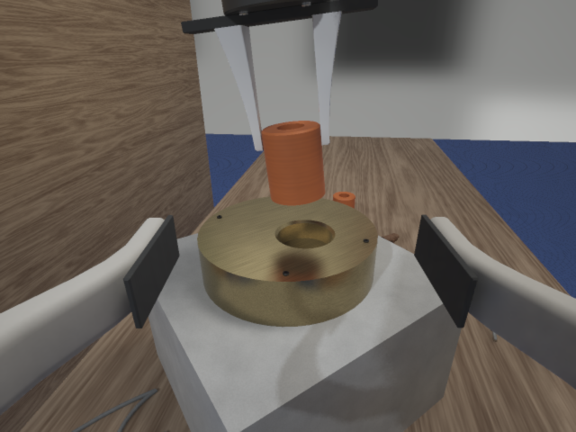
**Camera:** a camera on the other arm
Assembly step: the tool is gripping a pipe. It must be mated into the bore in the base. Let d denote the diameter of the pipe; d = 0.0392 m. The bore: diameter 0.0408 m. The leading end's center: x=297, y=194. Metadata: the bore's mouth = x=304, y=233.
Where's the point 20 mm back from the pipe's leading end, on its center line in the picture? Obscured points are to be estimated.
x=294, y=167

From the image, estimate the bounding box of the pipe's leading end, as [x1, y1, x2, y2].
[270, 184, 325, 205]

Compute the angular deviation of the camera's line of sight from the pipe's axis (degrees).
68

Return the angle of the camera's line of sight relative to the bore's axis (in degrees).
62

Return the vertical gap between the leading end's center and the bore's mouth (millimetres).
30

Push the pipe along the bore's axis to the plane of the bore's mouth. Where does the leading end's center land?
x=297, y=230

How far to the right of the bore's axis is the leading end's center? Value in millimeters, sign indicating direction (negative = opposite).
-5

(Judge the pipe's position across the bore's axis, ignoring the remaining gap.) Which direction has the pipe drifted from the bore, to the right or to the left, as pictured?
It has drifted to the left.

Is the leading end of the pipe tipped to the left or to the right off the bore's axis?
right

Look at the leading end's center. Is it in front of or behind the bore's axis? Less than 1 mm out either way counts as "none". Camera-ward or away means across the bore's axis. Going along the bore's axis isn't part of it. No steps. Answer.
behind

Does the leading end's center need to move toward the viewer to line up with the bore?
yes

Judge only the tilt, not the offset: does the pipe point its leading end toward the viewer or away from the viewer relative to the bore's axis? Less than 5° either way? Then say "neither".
neither
